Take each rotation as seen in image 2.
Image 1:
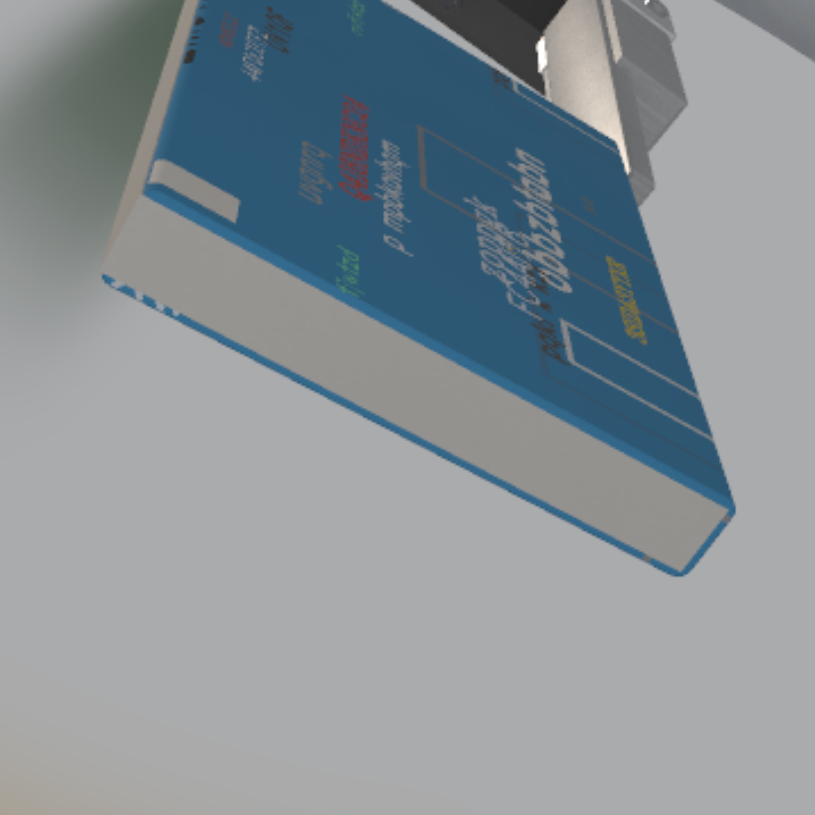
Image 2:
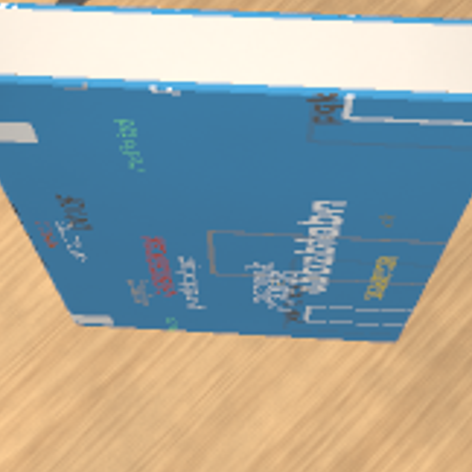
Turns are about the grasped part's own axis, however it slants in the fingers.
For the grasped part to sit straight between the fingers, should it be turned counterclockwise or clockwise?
Counterclockwise
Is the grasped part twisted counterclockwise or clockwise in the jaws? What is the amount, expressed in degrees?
Clockwise, 4°
